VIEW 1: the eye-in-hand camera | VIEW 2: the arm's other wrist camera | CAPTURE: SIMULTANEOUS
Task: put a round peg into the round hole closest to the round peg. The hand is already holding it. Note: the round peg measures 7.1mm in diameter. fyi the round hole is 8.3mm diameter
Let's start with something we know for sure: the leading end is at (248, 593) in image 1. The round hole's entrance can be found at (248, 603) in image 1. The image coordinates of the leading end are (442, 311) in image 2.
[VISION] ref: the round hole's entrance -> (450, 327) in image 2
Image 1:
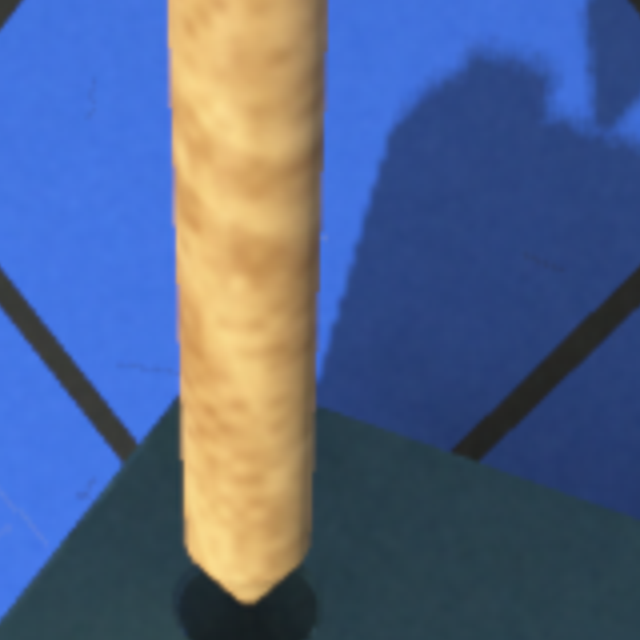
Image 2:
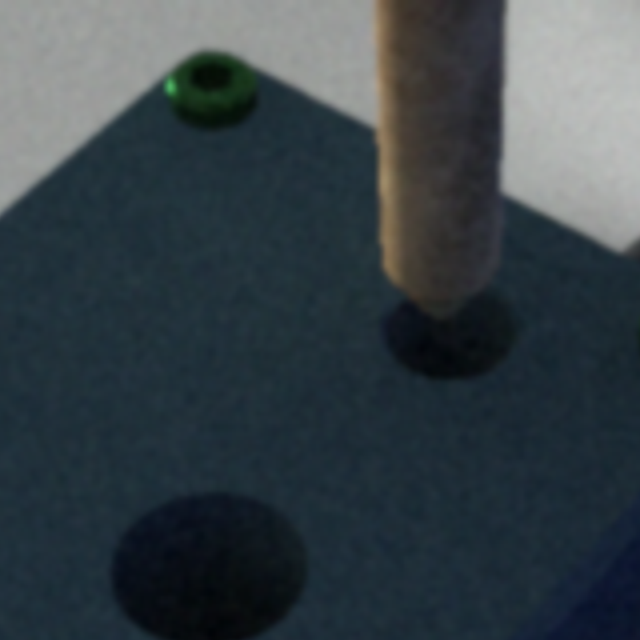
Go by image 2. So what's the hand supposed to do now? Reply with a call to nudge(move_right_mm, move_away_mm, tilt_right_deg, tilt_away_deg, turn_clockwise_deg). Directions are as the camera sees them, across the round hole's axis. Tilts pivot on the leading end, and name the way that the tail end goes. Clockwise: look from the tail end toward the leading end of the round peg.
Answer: nudge(0.5, -0.1, 0, 0, 0)
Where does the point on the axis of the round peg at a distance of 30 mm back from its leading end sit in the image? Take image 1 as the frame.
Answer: (248, 98)
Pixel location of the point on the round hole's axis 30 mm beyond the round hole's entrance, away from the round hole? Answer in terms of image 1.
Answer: (248, 113)
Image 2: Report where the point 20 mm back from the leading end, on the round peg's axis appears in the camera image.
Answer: (440, 27)
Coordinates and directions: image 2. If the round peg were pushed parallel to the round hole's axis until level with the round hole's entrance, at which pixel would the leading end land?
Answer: (442, 326)
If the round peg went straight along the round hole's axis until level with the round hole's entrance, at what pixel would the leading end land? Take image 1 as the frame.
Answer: (248, 609)
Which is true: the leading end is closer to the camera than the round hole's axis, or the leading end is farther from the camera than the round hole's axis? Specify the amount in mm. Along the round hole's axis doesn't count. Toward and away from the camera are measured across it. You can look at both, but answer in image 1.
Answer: closer, 0.5 mm
